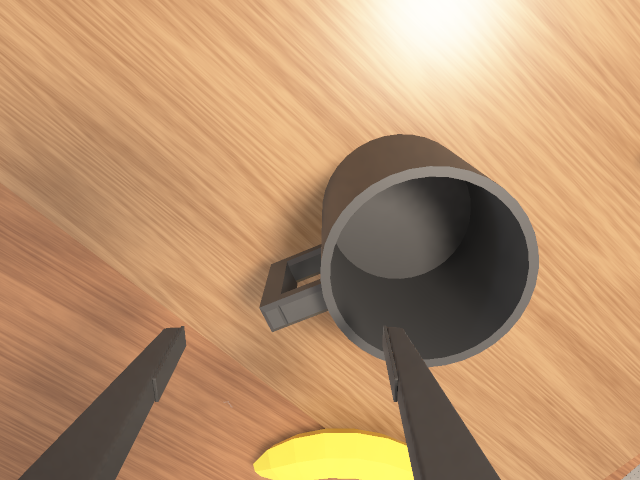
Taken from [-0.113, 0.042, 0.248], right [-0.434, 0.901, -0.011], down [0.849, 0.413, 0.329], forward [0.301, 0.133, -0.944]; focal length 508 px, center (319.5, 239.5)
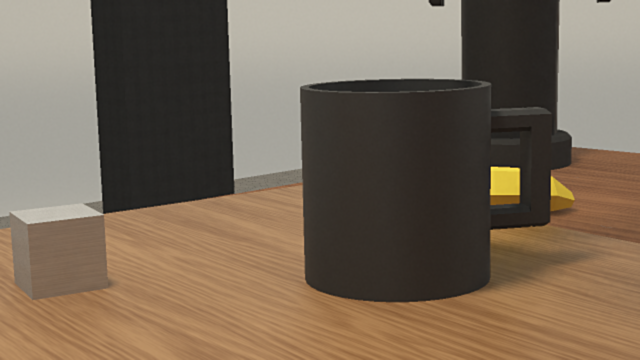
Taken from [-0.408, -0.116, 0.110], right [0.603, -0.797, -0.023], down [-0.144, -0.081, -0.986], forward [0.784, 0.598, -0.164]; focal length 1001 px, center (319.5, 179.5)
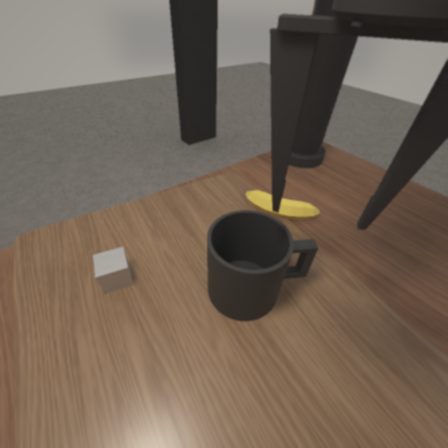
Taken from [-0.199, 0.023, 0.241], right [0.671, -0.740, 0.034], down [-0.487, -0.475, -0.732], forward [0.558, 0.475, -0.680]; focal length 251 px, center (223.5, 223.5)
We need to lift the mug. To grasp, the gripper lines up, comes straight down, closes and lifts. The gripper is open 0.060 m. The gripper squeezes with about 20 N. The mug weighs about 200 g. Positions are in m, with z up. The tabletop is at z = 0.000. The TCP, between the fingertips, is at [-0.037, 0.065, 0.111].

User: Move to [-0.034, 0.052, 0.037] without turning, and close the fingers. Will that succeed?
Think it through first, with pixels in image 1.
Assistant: Open fingertips: [199, 242] and [336, 242]
Their height above the table: 0.037 m
Way in: clear.
The fingers overlap it by 0.043 m from their tips.
Width at the pads: 0.003 m
Once gripped, the pads press on it head-on.
Weight: about 200 g
Center of mass: [396, 237], 0.031 m horizontally from the middle of where it's gripped
The pads can hold that.
Answer: Yes

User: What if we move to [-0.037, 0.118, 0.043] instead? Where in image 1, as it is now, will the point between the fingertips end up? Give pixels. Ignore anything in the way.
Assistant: [404, 304]

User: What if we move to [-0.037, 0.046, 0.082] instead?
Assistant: [241, 273]

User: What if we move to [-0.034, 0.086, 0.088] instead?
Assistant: [340, 330]

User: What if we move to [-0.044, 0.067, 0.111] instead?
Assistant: [300, 318]
